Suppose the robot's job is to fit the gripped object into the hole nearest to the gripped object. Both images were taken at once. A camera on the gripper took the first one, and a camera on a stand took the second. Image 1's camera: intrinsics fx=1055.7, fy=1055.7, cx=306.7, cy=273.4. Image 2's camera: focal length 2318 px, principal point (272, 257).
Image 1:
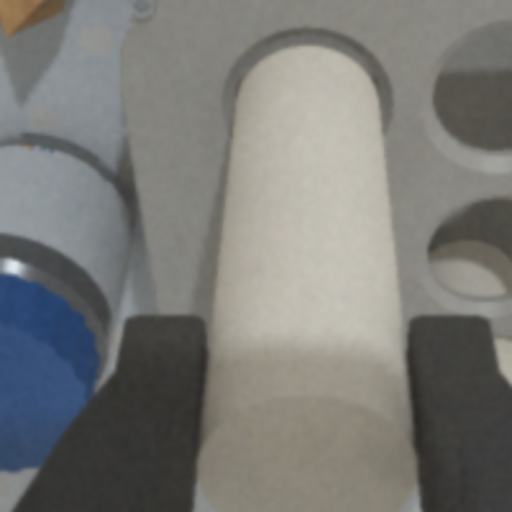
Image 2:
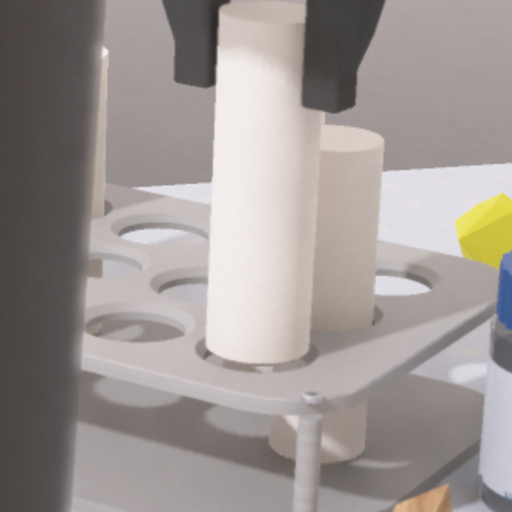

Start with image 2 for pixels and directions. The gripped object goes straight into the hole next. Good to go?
Yes. It's lined up and straight, so guide it straight in.
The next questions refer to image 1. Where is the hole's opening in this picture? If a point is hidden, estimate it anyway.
(307, 107)
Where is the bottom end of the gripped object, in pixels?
(307, 108)
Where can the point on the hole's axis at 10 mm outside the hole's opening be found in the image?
(307, 141)
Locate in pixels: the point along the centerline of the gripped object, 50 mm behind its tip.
(307, 322)
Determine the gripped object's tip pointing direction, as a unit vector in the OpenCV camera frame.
[0.00, -0.62, 0.79]
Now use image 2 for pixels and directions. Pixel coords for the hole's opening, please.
(256, 350)
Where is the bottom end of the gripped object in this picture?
(257, 349)
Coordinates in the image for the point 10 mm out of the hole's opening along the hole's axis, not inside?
(259, 306)
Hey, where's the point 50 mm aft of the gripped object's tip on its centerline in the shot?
(268, 121)
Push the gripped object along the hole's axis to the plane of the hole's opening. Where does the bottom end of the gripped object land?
(257, 350)
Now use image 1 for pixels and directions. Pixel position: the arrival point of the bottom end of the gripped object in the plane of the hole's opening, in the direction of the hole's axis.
(307, 108)
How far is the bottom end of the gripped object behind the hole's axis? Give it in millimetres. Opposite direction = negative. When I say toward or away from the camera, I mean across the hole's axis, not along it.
0
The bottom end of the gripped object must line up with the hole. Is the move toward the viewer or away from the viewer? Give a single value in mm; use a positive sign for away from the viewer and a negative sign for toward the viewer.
0
